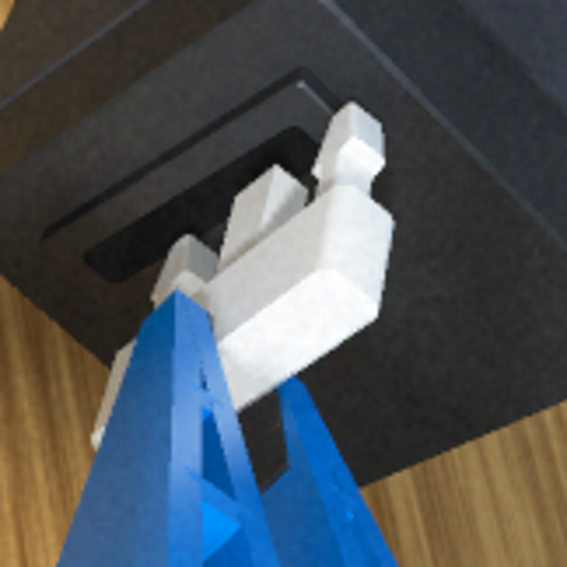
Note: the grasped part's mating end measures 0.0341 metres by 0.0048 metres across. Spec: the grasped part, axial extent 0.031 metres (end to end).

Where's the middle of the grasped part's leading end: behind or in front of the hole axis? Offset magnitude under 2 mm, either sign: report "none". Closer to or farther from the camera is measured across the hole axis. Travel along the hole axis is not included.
In front
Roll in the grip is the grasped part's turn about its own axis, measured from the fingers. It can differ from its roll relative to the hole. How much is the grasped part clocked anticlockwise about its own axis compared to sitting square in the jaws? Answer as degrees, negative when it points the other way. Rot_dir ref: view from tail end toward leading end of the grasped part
0
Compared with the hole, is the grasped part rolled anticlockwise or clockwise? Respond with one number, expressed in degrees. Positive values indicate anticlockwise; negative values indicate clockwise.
6
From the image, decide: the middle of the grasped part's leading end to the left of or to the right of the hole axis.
Right
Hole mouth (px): (199, 209)
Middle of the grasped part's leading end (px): (272, 190)
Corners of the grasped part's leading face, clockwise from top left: (169, 247), (351, 101), (384, 127), (200, 271)
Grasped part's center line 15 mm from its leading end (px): (250, 280)
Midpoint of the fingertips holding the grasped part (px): (223, 353)
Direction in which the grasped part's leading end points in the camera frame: [0.24, -0.70, 0.68]
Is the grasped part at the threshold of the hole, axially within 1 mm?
Yes
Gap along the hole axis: 0.8 mm
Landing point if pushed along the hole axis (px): (273, 185)
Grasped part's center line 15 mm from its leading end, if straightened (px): (245, 282)
